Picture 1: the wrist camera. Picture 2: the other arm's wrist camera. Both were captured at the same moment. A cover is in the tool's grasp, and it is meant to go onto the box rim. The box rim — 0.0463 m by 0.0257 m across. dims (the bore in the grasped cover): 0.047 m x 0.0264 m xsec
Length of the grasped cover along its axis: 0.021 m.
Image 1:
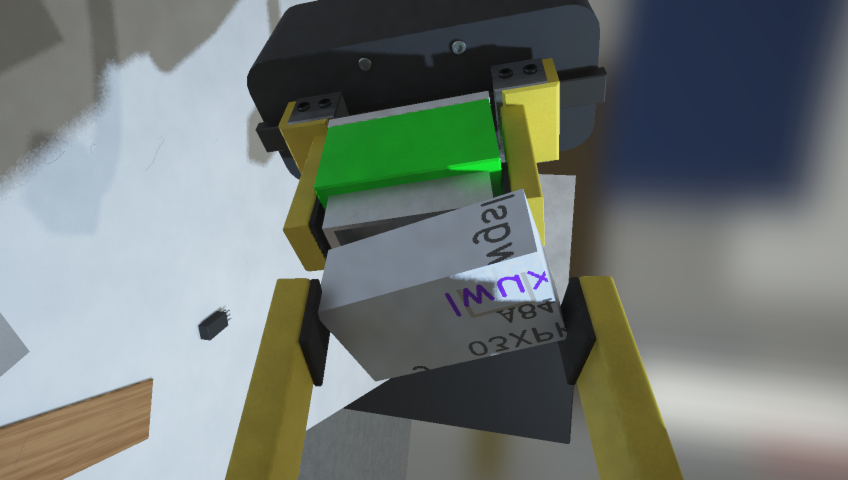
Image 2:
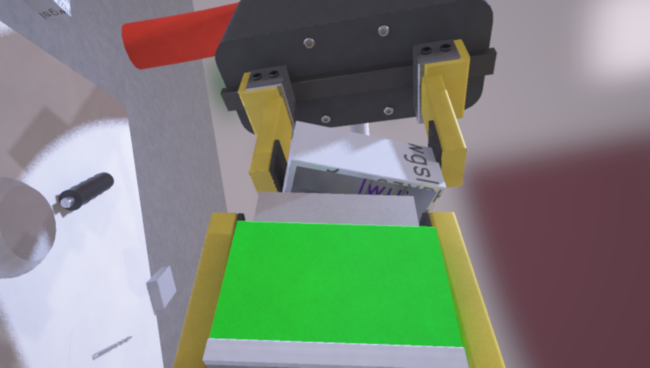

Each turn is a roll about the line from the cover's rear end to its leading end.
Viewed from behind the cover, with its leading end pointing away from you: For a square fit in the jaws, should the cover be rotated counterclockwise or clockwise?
clockwise
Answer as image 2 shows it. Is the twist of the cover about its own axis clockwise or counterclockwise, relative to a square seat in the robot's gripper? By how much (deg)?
23 degrees clockwise
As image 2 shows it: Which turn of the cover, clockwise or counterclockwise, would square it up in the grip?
counterclockwise
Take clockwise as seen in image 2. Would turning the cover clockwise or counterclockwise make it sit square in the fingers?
counterclockwise
